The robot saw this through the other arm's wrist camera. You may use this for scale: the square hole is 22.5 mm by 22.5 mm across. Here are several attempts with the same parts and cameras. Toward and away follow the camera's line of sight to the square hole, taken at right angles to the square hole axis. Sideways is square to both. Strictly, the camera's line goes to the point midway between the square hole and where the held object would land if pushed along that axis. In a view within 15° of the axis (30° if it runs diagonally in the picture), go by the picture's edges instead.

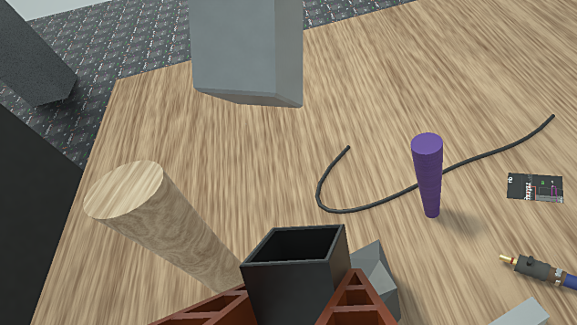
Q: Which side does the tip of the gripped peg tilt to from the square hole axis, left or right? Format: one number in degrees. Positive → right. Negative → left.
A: -11.8
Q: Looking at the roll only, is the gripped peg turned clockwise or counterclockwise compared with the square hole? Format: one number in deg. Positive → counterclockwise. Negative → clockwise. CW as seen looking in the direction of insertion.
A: -1.3

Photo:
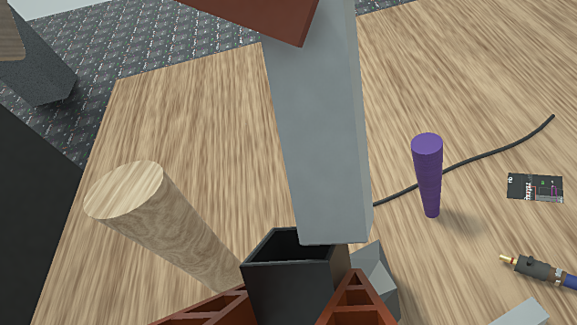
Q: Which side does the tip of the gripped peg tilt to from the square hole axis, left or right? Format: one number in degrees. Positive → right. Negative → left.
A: -1.4
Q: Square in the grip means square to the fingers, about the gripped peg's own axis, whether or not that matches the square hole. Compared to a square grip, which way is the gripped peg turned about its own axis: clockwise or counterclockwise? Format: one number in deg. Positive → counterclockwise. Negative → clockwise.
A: 0.0
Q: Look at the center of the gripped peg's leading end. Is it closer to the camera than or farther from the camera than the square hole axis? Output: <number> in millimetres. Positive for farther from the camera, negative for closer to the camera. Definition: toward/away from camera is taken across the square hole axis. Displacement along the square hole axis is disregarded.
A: -5
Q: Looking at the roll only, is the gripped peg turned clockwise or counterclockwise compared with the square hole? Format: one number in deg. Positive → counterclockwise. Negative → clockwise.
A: 0.4

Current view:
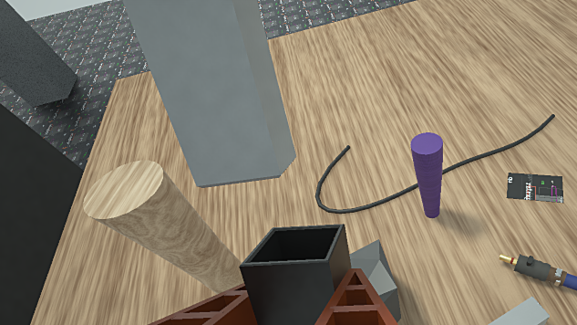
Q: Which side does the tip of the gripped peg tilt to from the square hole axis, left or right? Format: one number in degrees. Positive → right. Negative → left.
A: 2.6
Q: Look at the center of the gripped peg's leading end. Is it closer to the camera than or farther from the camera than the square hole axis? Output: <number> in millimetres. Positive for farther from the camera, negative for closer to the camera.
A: -8
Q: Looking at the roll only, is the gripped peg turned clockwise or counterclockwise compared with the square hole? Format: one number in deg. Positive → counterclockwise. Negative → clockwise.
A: 6.3

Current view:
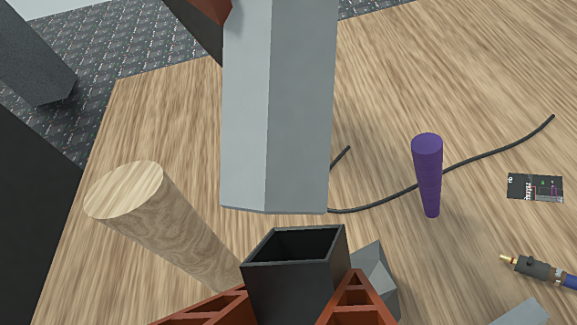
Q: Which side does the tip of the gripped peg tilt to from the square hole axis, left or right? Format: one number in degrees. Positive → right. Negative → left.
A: -14.9
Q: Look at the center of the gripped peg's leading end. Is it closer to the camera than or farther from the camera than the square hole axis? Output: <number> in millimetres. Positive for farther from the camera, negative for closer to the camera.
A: -10
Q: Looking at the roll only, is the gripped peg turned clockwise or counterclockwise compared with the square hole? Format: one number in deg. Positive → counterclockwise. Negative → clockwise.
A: -33.4

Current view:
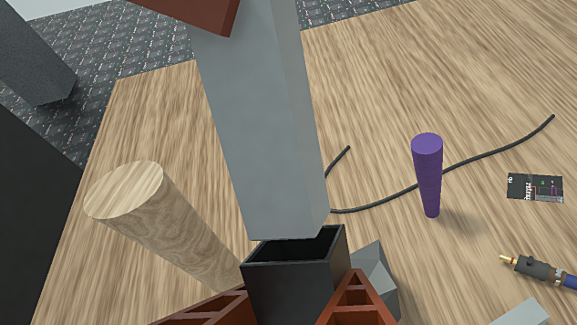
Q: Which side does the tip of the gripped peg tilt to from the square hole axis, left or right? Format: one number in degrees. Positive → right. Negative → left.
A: 0.0
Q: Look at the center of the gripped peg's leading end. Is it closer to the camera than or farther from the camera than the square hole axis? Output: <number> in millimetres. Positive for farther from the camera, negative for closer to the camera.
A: 0
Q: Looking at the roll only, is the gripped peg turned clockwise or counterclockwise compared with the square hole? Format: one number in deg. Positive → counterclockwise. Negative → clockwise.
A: 0.0

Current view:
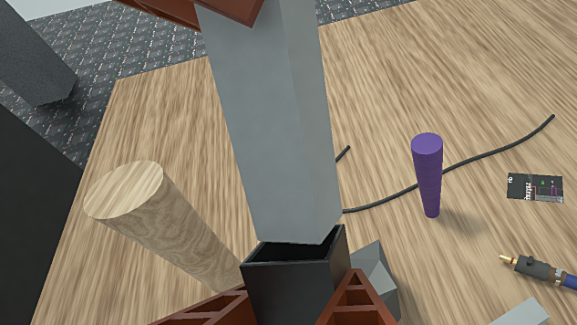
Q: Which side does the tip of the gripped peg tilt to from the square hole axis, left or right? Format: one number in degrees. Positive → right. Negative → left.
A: -0.9
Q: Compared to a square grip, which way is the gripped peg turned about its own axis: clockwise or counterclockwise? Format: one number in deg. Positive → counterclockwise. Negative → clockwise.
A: -21.1
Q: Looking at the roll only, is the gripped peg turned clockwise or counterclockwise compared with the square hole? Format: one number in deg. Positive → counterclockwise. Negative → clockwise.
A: -8.4

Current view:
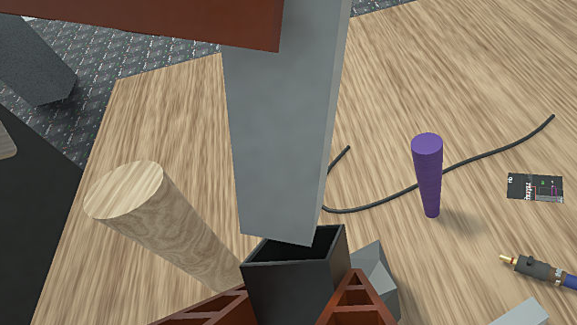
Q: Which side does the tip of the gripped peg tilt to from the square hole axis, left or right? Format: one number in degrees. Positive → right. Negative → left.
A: -10.1
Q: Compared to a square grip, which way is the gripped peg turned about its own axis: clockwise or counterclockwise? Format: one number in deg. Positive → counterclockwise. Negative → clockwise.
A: 4.6
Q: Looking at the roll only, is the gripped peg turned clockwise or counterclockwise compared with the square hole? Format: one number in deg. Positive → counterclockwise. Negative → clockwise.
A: 2.0

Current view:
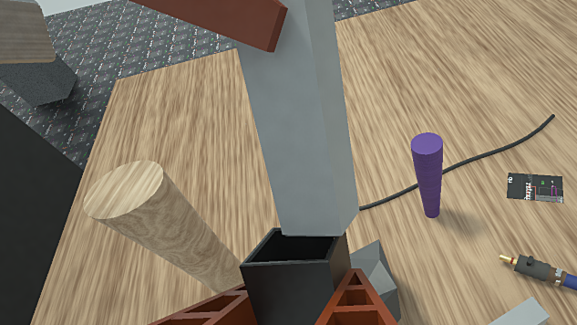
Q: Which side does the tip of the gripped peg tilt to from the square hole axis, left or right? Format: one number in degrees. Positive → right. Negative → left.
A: 0.0
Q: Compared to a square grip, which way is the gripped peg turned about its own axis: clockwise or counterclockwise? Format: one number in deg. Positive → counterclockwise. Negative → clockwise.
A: -3.9
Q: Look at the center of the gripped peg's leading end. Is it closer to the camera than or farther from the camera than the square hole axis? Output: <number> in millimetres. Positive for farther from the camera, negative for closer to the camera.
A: 5
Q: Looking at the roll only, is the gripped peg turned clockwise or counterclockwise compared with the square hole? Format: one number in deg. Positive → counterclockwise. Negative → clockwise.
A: -8.1
